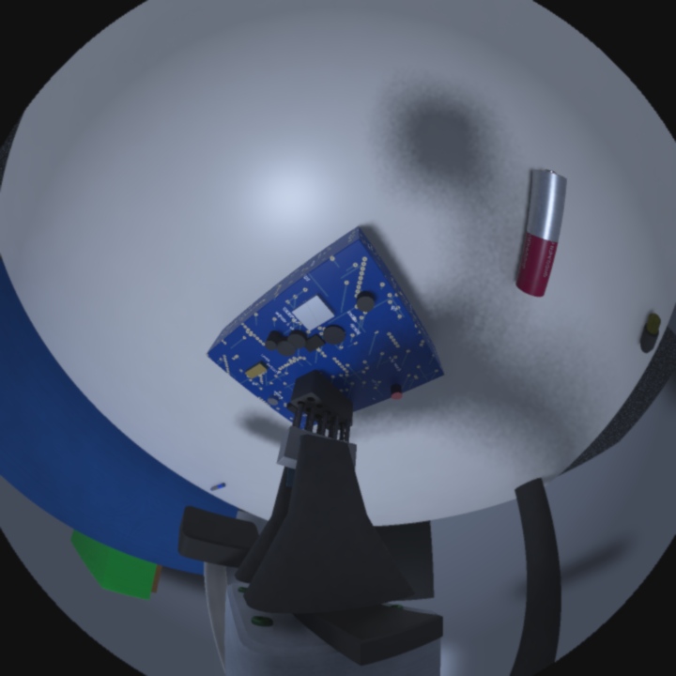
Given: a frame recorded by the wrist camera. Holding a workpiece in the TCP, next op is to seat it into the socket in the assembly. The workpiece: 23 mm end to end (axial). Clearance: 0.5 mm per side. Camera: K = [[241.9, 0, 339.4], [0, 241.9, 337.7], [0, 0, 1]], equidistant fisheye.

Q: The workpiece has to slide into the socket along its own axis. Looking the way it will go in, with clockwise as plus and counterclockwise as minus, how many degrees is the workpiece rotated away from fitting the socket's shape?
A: -28°
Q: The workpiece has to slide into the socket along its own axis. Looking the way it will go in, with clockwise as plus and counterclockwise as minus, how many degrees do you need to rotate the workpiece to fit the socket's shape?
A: +28°
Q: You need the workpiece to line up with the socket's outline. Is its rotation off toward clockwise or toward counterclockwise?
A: It's off toward counterclockwise.
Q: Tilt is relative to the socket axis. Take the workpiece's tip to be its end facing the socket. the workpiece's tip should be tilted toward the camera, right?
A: no
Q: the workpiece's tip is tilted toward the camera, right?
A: yes
